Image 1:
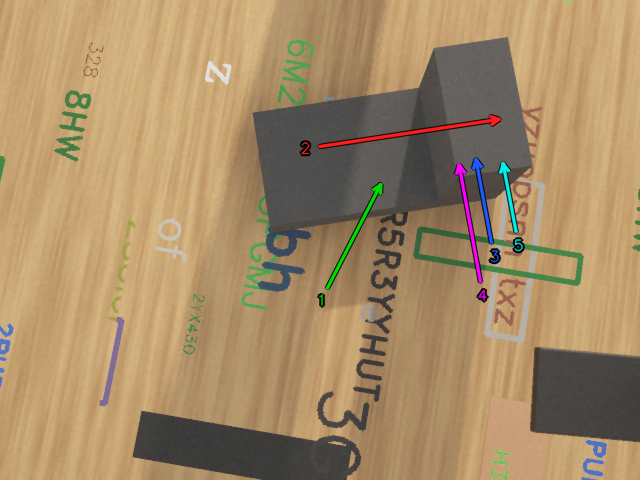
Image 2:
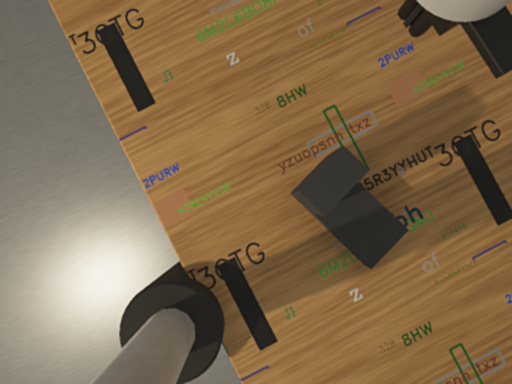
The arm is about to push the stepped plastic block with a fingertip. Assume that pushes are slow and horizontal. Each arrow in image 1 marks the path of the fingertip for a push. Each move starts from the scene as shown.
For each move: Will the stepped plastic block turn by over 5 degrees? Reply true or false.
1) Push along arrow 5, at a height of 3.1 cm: true
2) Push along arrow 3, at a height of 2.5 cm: true
